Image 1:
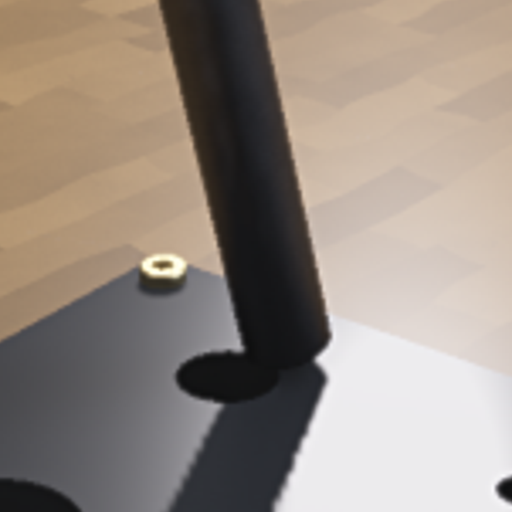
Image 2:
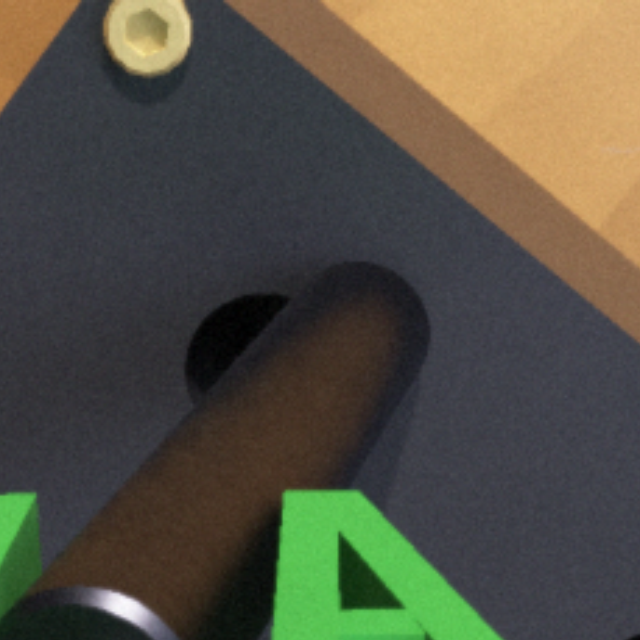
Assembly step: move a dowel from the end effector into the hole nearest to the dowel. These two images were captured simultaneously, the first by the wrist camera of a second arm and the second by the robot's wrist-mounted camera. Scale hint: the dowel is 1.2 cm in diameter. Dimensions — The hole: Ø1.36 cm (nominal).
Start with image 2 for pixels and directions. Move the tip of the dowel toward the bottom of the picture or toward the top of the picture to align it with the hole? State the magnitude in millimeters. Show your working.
Tip at [360, 330], hole at [264, 371]
Gap along the axis ≈ 1.7 mm
Pushed straight in, it lands at [360, 325]
Its miss has a component of 46.8 px toward the top of the picture
Scale that way ≈ 11.52 px/mm
Offset = 46.8 / 11.52 = 4.1 mm
Answer: 4.1 mm down

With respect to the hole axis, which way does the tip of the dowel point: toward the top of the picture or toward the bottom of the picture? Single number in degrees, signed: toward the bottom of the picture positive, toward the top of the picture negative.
-1
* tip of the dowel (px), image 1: [288, 347]
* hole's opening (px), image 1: [227, 375]
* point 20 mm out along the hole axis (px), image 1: [226, 236]
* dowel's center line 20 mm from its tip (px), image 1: [257, 213]
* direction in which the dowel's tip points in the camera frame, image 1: [0.19, 0.89, 0.40]
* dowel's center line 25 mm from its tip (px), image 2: [296, 417]
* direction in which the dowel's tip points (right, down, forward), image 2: [0.20, -0.40, 0.89]
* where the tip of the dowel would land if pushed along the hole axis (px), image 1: [288, 359]

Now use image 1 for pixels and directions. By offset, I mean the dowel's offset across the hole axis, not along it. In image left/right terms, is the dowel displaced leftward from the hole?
No
